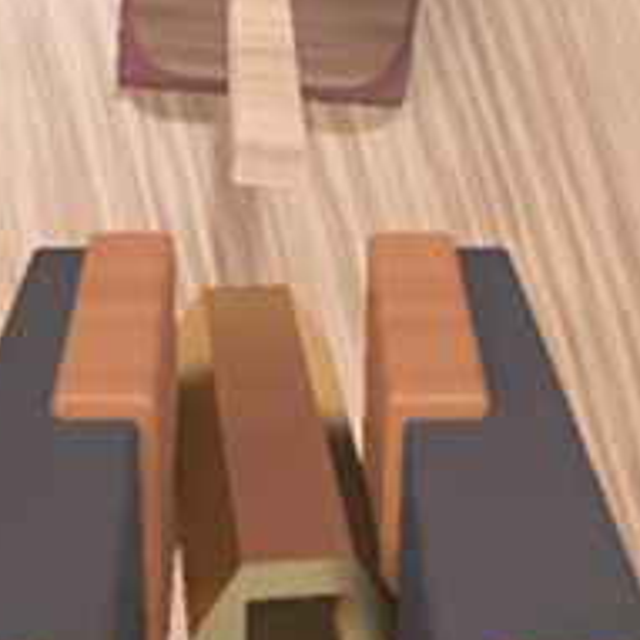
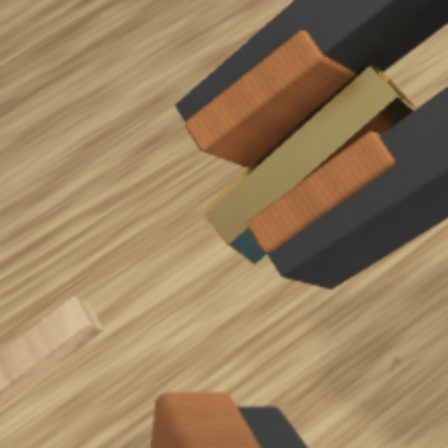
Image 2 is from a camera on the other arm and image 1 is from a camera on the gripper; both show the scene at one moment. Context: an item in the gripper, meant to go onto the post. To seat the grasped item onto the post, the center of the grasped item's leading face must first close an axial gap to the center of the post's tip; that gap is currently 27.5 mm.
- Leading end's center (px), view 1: [244, 348]
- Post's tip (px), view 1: [268, 156]
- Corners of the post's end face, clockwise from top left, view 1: [238, 123], [305, 128], [298, 188], [232, 183]
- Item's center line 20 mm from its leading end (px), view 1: [271, 494]
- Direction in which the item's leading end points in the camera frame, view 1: [-0.11, -0.44, 0.89]
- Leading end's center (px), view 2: [230, 235]
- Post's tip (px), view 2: [88, 313]
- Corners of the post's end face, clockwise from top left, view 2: [71, 295], [89, 303], [104, 331], [86, 324]
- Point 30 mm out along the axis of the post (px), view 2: [224, 209]
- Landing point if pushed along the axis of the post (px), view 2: [105, 329]
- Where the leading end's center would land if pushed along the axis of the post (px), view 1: [238, 191]
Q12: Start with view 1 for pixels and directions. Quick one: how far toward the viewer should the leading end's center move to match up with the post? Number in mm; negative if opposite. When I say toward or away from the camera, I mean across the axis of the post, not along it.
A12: 3.5
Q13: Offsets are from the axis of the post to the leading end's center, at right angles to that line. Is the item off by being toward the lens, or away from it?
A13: Away from the lens, 3.5 mm.
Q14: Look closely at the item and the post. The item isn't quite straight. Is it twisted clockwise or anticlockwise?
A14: anticlockwise
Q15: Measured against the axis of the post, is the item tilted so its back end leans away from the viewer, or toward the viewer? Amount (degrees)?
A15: 1° toward
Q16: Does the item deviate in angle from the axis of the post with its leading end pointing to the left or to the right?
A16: Left
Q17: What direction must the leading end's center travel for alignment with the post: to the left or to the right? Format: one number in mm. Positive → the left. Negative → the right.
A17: -3.0
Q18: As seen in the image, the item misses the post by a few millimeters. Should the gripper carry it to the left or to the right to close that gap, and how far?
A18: To the right, 3.0 mm
